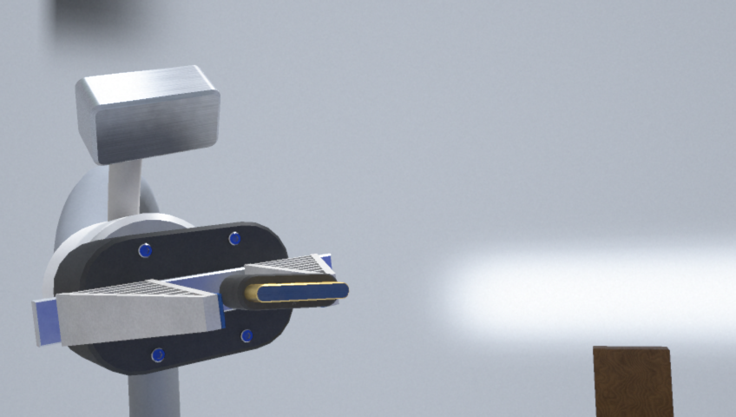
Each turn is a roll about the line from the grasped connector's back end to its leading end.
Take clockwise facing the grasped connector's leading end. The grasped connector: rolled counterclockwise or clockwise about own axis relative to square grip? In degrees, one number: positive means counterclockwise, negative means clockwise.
-7
